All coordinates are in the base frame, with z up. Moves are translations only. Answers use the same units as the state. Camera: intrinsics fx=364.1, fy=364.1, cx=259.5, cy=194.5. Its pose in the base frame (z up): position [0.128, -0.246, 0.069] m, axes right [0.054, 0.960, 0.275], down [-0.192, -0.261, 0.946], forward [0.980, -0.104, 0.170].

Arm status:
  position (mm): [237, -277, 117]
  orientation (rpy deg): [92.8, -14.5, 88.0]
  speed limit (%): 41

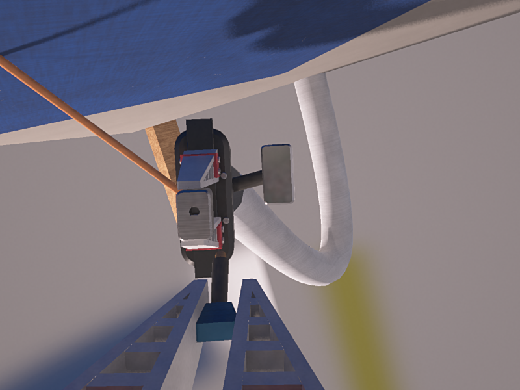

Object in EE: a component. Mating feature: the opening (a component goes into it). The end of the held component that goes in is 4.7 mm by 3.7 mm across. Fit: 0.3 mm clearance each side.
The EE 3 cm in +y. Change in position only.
[0, 30, 0]
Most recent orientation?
[92.8, -14.5, 88.0]
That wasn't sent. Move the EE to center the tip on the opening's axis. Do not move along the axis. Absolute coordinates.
[237, -287, 98]
